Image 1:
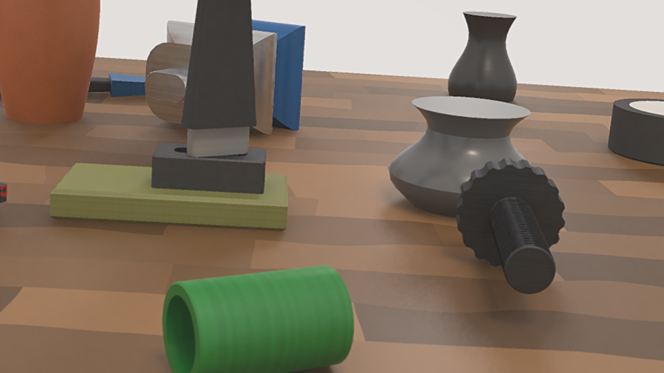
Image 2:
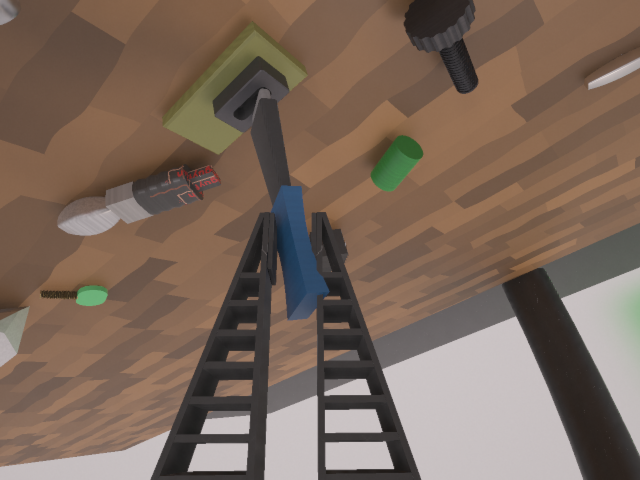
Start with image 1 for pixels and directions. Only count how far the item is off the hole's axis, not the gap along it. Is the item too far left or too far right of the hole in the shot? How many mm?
Right, 1.7 mm
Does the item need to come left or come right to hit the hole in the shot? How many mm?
Left, 1.7 mm
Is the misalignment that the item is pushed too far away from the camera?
No
